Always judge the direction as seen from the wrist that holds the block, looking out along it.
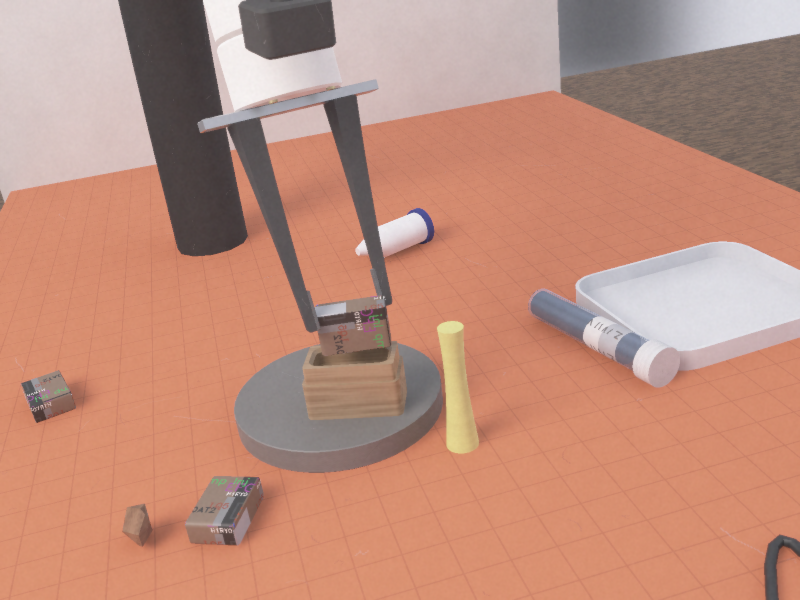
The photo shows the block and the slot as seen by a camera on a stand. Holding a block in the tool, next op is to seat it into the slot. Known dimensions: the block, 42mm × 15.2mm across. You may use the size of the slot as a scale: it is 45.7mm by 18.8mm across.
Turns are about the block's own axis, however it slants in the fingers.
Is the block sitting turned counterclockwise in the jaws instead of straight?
No

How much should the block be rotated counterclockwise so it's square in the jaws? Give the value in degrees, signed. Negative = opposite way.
+26.3
